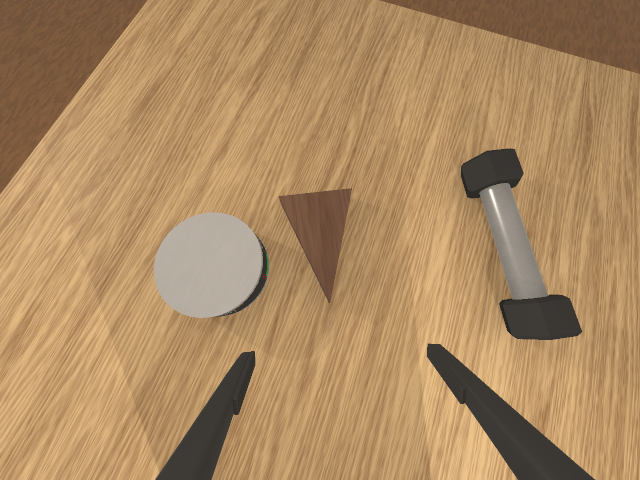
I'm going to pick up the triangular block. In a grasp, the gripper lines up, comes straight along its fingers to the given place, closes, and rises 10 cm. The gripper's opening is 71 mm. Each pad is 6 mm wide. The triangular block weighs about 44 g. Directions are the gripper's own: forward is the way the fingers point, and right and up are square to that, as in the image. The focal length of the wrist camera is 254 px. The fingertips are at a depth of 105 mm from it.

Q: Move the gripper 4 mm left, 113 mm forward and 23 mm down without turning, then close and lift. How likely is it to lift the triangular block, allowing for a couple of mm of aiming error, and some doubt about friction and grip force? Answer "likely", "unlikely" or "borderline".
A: likely

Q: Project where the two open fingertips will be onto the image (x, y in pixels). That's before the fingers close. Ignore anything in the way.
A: (281, 298) and (363, 295)

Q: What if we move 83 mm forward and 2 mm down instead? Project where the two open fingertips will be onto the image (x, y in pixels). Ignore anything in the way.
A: (280, 287) and (376, 284)

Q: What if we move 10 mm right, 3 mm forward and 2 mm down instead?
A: (282, 355) and (447, 348)

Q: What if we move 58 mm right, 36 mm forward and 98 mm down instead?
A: (372, 457) and (483, 451)

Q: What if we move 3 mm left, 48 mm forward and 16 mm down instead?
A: (269, 329) and (385, 325)

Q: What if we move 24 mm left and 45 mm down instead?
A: (208, 450) and (369, 442)

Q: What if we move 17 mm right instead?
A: (296, 355) and (466, 347)

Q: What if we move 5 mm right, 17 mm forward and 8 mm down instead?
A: (275, 349) and (421, 343)

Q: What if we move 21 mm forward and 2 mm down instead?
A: (264, 333) and (407, 327)
